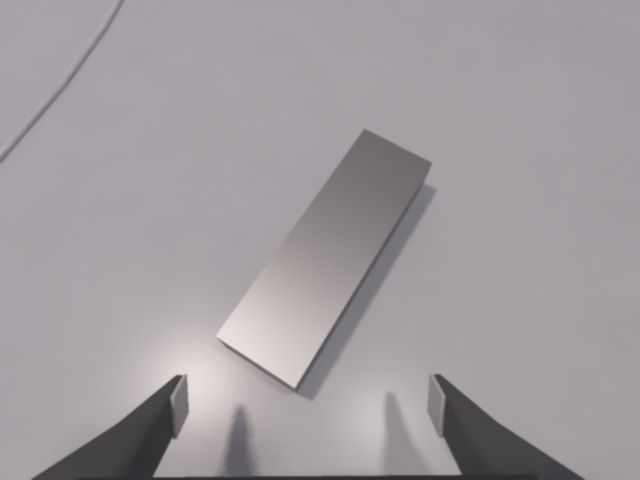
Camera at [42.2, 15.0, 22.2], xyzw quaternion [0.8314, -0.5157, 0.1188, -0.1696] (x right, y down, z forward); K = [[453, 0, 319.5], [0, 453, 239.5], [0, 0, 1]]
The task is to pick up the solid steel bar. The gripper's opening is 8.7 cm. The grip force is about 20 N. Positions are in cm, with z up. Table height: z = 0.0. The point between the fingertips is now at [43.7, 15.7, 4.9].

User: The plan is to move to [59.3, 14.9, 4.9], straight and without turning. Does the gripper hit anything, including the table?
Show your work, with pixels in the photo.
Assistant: Path of the gripper's tip: [308, 392] to [467, 98]
Height above the table: 4.9 cm to 4.9 cm
Nothing is in the way.
Answer: No

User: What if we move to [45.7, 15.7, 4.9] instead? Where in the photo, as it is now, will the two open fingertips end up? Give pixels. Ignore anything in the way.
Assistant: [218, 341] and [447, 341]

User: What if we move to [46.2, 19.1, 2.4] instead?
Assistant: [169, 309] and [364, 309]
